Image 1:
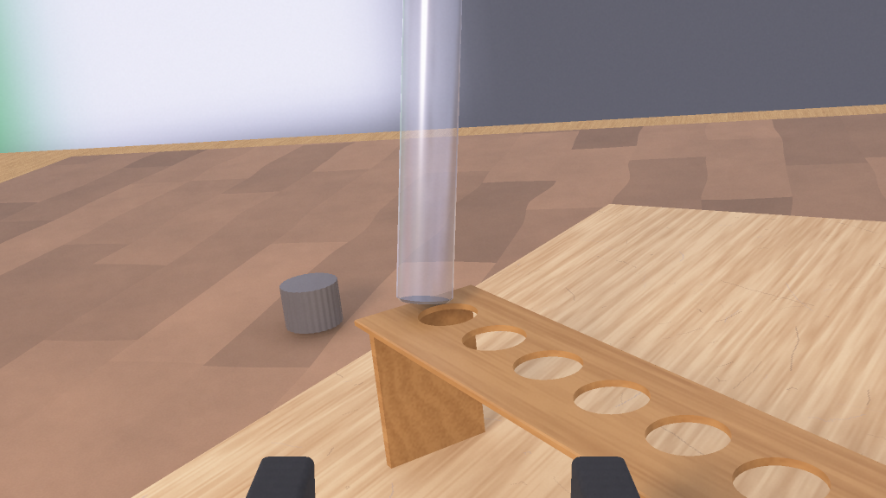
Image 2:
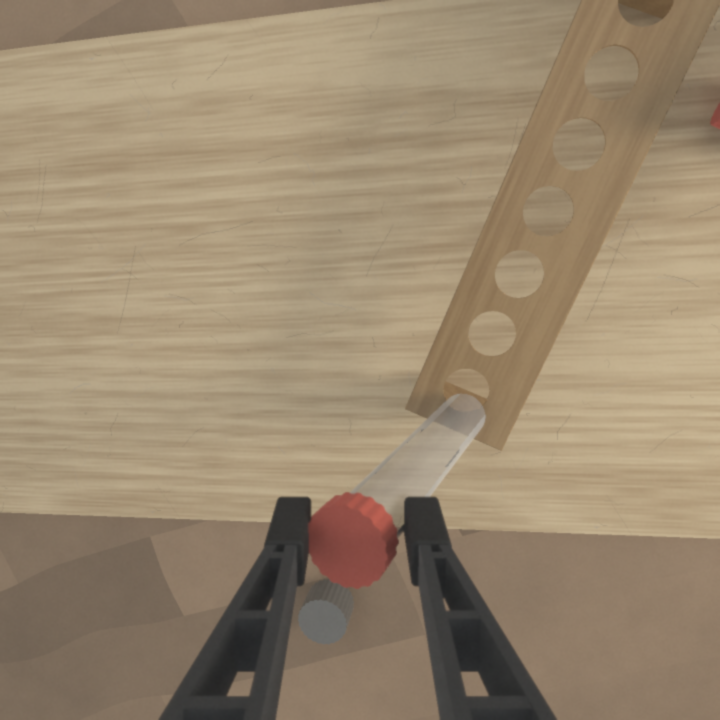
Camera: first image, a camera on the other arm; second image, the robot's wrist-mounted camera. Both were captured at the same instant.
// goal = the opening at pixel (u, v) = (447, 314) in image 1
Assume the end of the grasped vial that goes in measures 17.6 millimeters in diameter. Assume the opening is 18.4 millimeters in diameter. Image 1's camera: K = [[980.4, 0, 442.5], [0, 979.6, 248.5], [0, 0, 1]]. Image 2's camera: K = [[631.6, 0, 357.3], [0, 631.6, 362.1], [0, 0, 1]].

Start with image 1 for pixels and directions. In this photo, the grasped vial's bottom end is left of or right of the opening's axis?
Left
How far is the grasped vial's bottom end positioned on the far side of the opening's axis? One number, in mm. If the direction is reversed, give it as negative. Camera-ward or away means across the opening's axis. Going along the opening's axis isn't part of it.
6
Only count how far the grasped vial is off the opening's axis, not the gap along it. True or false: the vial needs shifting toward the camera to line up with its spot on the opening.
True
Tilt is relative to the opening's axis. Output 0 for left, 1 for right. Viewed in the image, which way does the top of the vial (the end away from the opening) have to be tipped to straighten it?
0
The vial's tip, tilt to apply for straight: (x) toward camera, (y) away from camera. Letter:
y
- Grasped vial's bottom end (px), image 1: [424, 299]
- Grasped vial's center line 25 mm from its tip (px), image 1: [426, 219]
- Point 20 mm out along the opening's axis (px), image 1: [440, 251]
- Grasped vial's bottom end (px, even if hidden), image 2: [464, 414]
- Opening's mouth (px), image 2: [466, 390]
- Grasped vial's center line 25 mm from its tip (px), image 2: [447, 433]
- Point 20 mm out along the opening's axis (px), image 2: [464, 404]
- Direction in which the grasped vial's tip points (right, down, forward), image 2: [0.40, -0.21, 0.89]
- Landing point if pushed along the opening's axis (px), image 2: [464, 411]
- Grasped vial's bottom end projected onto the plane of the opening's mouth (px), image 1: [425, 309]
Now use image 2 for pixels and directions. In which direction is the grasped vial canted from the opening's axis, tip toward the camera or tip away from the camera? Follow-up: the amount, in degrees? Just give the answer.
1° toward
